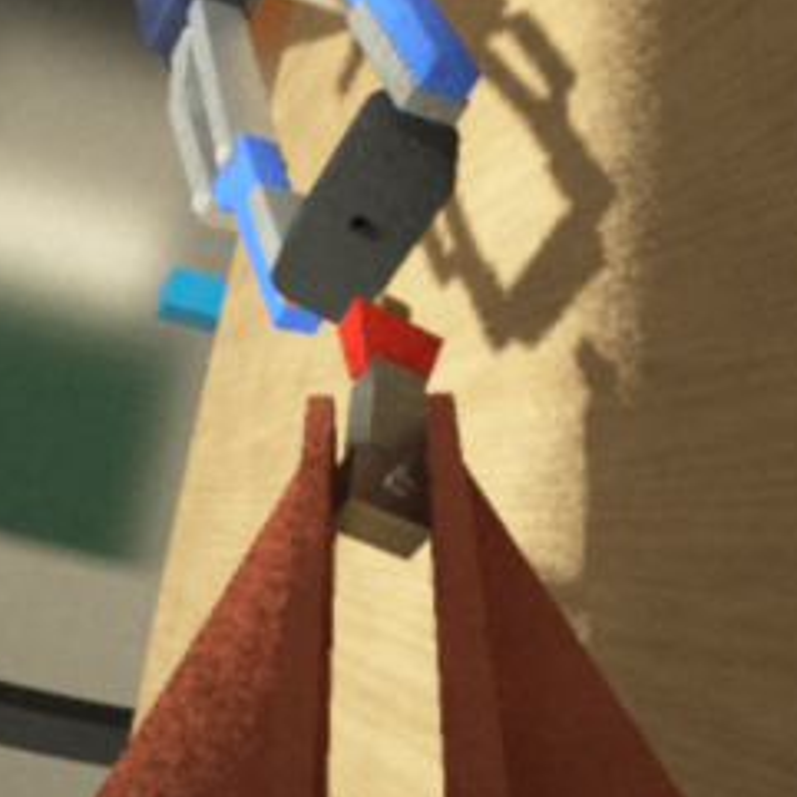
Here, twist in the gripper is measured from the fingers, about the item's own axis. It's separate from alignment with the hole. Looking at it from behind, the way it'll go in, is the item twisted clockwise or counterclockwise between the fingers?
clockwise

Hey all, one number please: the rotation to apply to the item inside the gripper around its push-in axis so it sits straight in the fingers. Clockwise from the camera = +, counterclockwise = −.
-31°

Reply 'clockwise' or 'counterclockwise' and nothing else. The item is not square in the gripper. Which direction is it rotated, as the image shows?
clockwise

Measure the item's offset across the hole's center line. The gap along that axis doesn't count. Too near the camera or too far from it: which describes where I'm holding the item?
Too near the camera.

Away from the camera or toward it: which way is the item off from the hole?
toward

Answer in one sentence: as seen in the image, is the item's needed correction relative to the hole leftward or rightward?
Its needed correction is leftward.

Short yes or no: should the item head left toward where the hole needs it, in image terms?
Yes

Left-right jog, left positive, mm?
6.5 mm

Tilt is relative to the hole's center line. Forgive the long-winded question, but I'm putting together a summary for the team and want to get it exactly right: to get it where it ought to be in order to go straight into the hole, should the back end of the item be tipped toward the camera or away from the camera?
Away

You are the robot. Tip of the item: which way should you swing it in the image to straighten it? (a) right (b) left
a

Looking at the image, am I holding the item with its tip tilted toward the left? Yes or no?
Yes
